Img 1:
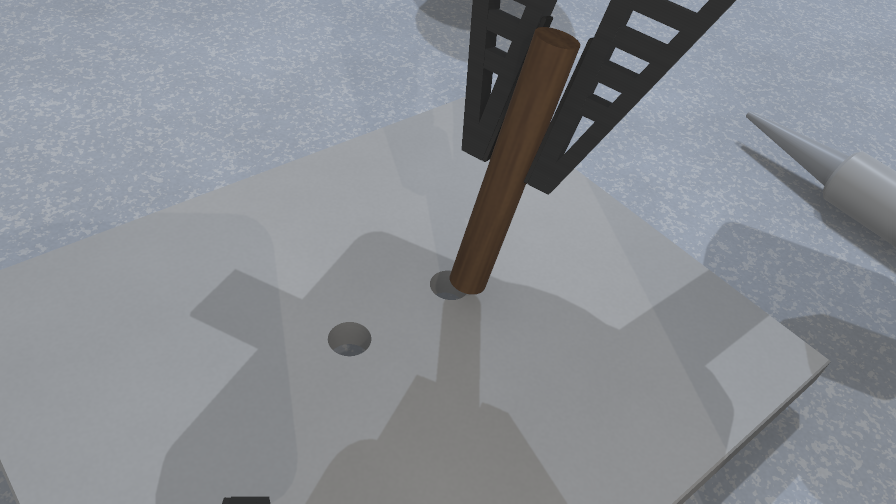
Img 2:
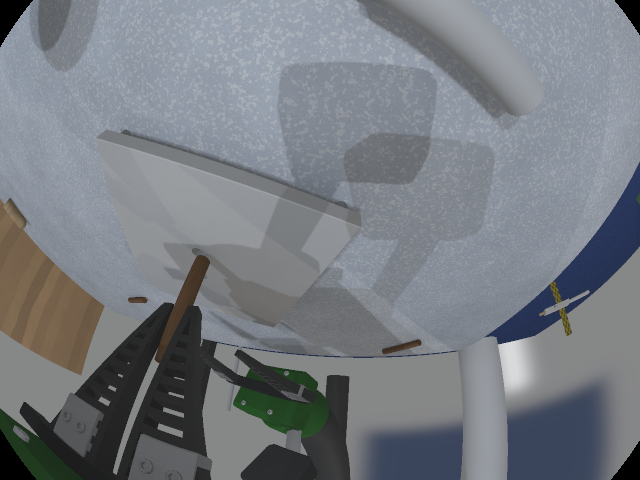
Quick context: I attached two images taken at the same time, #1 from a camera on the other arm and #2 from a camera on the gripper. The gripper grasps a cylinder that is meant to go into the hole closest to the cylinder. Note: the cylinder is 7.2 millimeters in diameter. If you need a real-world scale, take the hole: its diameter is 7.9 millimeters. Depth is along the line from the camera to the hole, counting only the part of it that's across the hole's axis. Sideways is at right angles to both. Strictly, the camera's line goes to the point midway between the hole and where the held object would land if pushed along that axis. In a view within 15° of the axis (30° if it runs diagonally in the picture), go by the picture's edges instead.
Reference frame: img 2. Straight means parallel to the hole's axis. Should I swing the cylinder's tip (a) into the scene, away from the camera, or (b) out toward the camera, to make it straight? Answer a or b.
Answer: b

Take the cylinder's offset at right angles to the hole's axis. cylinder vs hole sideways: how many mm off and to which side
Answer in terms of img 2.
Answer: 3.2 mm, right
